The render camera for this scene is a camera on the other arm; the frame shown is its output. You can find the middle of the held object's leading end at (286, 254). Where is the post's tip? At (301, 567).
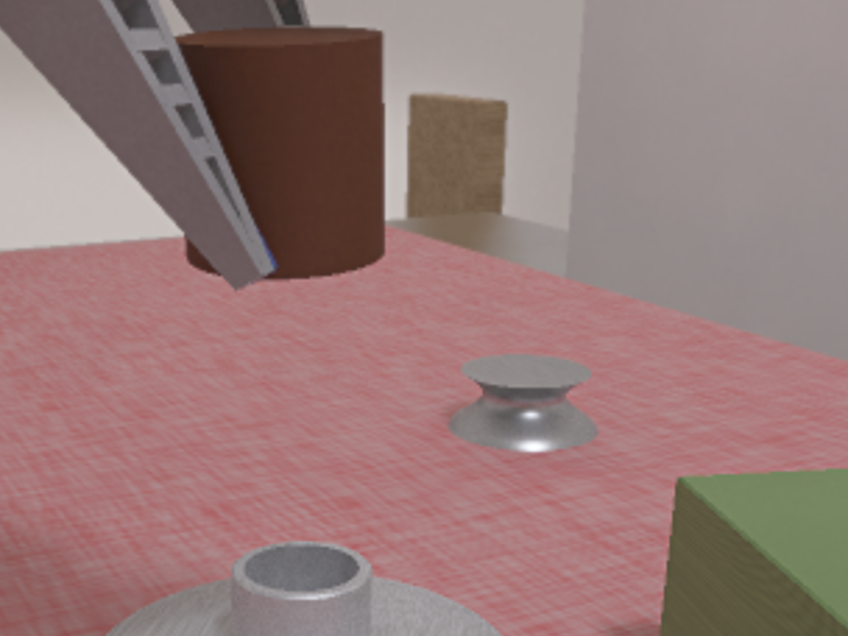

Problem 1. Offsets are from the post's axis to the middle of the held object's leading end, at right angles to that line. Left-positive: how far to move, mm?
-1.6 mm

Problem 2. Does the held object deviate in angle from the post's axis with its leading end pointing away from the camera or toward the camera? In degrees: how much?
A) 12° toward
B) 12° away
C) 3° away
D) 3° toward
C

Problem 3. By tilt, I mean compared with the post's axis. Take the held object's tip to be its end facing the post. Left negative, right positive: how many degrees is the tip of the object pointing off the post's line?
2°

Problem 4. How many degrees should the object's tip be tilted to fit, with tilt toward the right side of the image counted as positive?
-2°

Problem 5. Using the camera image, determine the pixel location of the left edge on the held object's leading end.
(186, 258)

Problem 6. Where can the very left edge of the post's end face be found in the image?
(233, 568)

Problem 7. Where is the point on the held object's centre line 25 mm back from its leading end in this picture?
(277, 56)

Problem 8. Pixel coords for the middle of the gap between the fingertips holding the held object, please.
(308, 257)

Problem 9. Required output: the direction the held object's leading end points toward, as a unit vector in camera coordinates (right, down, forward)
[0.03, 0.90, 0.44]

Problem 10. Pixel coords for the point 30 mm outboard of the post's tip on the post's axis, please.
(299, 369)

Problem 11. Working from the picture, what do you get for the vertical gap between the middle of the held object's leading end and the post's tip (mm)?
45.7 mm

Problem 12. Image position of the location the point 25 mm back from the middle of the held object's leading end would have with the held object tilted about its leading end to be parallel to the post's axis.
(283, 55)
